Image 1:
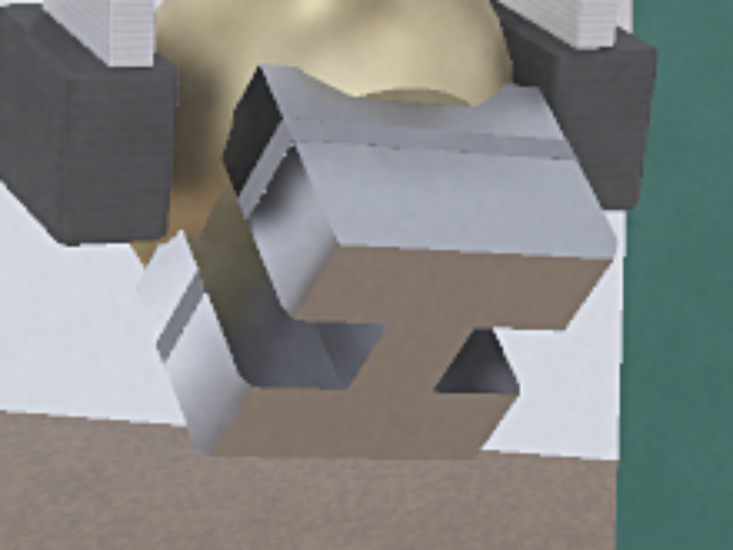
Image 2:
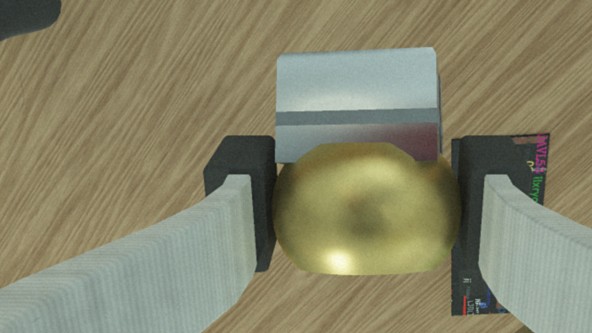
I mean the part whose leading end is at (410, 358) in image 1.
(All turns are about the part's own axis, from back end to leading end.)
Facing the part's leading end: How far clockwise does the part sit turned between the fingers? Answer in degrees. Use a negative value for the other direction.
+9

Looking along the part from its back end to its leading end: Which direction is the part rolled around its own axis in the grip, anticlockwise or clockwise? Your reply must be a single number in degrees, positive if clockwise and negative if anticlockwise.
-9

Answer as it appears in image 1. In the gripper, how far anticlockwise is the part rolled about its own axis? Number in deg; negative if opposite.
-9
